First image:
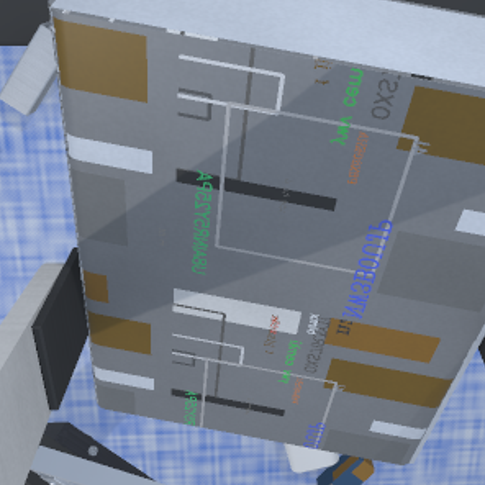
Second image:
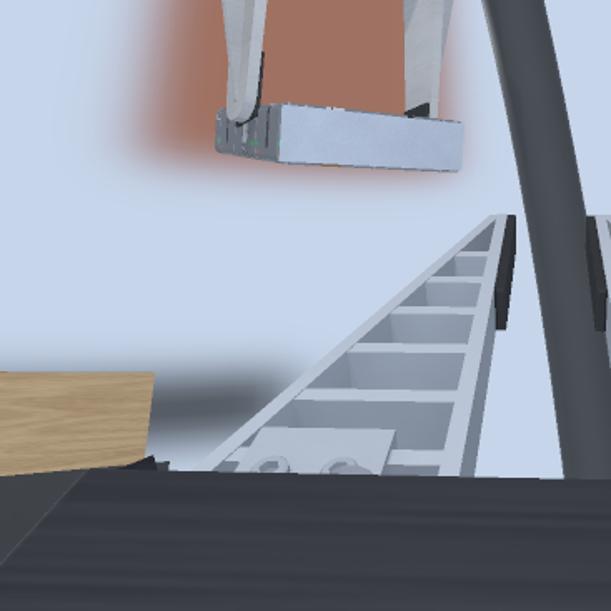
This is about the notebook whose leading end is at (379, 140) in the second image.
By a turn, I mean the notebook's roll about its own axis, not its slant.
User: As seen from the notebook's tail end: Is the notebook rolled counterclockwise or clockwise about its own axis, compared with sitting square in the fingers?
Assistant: Clockwise
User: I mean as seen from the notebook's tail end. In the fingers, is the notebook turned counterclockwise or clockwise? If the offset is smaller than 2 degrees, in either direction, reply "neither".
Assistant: Clockwise
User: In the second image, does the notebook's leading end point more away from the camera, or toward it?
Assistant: Toward
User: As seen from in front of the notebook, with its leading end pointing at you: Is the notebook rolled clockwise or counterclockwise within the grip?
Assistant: Counterclockwise
